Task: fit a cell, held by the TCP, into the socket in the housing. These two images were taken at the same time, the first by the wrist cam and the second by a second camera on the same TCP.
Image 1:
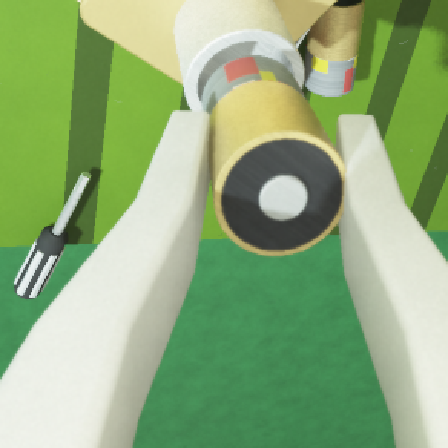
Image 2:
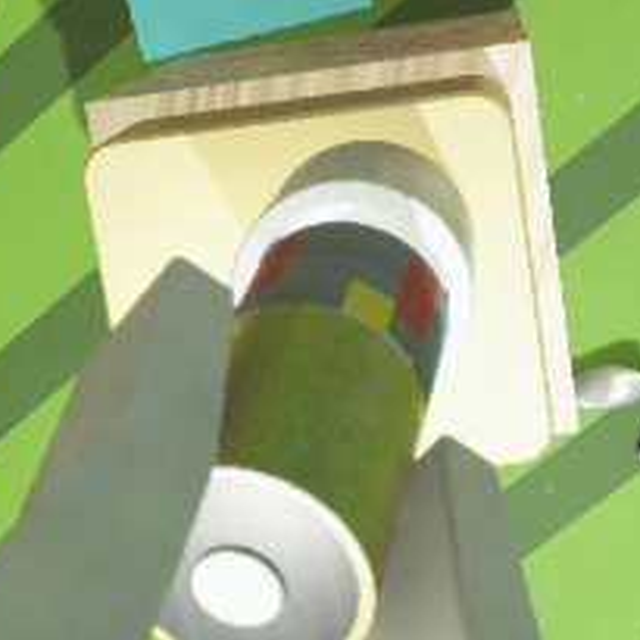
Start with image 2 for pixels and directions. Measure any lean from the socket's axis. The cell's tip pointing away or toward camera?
toward
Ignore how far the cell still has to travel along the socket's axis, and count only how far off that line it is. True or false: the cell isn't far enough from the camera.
True
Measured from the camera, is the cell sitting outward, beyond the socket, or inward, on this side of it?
Inward
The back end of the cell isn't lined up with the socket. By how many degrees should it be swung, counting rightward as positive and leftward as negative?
+2°
